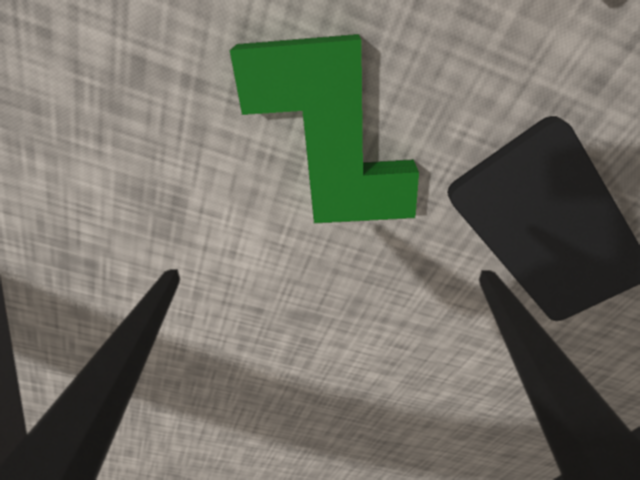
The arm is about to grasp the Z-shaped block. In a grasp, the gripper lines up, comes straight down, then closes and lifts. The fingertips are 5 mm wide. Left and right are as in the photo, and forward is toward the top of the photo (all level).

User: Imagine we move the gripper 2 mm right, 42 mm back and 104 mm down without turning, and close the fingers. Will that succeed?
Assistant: No.

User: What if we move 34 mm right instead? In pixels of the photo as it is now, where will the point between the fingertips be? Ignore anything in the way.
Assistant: (448, 275)

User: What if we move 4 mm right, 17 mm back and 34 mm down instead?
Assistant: (337, 250)

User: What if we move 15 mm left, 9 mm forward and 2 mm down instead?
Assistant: (273, 245)

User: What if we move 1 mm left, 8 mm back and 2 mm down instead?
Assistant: (325, 290)

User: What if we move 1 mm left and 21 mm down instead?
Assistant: (325, 231)

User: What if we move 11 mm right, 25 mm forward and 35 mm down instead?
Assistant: (362, 143)

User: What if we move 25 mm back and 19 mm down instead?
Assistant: (327, 292)

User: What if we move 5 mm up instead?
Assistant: (328, 285)
